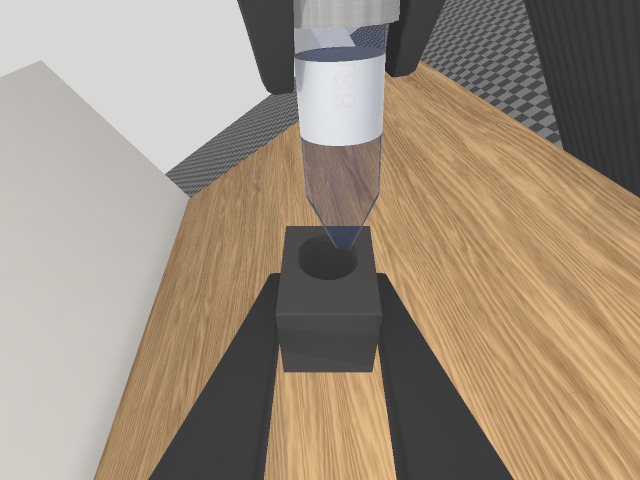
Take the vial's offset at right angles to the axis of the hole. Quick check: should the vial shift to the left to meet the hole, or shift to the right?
It should shift to the left.
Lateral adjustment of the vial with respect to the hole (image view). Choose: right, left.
Left
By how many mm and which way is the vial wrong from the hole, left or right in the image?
5 mm right
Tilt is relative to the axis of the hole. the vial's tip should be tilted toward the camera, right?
no
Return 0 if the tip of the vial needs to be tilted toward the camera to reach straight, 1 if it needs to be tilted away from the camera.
1
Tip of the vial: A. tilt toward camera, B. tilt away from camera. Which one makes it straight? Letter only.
B
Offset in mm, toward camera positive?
5 mm
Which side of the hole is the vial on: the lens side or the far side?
the lens side
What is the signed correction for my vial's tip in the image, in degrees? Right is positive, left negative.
-3.0°
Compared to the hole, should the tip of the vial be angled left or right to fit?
Left.
